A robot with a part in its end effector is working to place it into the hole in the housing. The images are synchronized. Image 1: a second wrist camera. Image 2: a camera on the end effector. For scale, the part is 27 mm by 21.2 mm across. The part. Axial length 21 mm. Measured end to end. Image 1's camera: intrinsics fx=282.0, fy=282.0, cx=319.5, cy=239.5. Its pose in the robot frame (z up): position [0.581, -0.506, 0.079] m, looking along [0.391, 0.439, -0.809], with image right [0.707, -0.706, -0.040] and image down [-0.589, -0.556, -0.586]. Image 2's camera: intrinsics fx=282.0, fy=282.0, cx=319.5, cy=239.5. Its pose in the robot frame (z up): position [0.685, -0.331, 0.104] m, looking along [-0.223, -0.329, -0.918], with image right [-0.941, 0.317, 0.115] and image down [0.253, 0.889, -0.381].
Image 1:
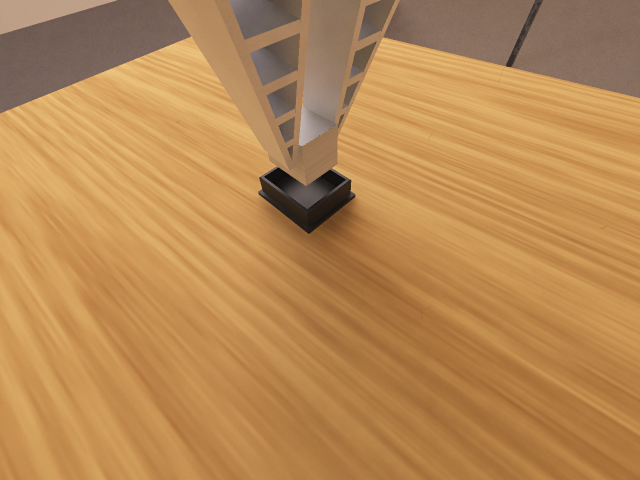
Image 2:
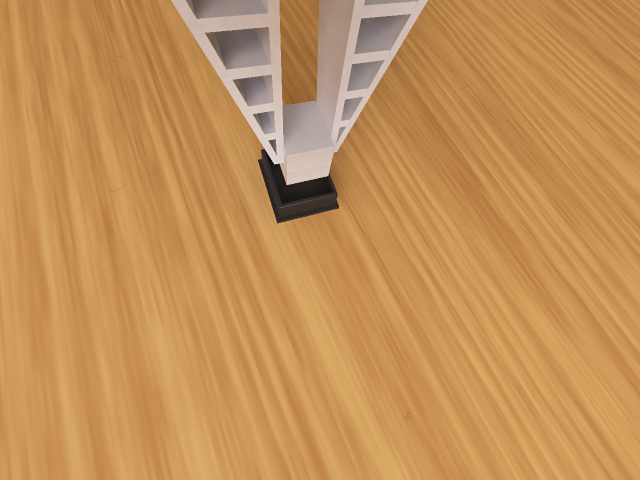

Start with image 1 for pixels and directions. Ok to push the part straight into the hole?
Yes. It's lined up and straight, so guide it straight in.

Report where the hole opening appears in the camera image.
(304, 178)

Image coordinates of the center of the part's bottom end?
(303, 162)

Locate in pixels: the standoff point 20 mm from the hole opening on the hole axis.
(300, 145)

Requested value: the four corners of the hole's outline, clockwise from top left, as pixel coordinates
(263, 176), (302, 152), (346, 179), (307, 209)

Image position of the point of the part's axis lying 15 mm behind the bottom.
(300, 136)

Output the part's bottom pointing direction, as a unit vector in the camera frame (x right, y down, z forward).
[0.04, 0.59, 0.81]

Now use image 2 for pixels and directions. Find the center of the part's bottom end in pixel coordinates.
(299, 158)

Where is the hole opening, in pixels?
(298, 171)

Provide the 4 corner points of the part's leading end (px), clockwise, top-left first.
(272, 141), (311, 134), (328, 176), (286, 185)

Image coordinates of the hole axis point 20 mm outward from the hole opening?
(300, 145)

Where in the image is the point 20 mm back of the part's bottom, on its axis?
(301, 129)

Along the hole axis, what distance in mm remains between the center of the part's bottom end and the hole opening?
10 mm

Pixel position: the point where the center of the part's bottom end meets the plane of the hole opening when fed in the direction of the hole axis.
(298, 170)

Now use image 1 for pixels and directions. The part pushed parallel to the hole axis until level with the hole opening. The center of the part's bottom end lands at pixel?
(304, 178)
